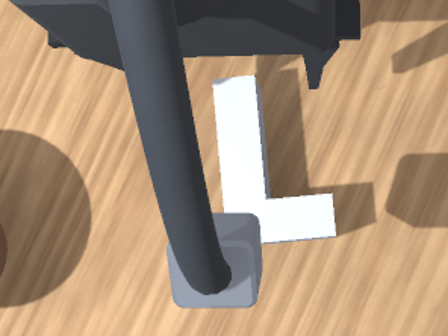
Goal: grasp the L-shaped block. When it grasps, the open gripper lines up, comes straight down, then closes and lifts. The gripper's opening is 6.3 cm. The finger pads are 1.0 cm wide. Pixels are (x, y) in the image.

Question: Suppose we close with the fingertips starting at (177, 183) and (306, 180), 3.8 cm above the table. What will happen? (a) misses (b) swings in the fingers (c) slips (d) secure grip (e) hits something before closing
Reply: a
